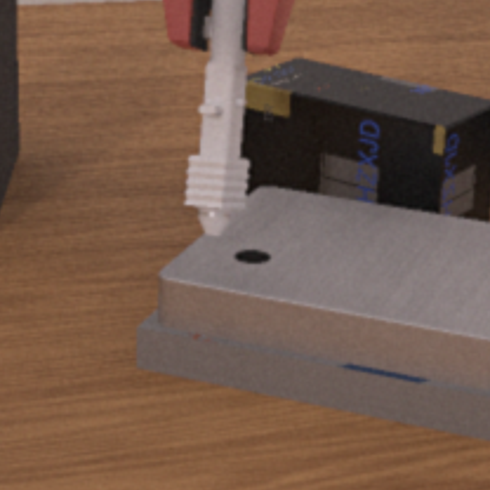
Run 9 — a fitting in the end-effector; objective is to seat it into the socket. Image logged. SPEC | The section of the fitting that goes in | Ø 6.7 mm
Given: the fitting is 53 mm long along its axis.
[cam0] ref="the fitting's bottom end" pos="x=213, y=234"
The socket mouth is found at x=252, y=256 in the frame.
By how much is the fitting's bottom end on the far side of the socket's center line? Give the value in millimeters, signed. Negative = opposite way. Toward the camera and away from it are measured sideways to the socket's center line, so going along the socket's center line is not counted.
-1.9
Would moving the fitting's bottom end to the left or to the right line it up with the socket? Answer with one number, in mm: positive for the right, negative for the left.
8.0
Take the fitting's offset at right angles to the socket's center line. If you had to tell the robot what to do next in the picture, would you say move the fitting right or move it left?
I'd say move it right.
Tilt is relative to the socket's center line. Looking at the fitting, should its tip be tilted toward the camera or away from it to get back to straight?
away
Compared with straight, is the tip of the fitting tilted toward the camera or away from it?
The tip is tilted 19° toward the camera.
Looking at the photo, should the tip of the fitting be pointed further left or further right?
It should be pointed further right.
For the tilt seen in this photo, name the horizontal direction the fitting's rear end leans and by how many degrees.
Right, 3°
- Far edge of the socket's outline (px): x=252, y=249
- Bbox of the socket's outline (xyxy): [234, 249, 270, 263]
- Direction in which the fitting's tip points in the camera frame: [-0.08, 0.99, 0.06]
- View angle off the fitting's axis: 87°
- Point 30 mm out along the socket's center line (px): x=257, y=114
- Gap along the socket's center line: 5.2 mm
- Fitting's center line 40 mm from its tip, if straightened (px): x=218, y=39
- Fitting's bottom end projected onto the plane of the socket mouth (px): x=212, y=258
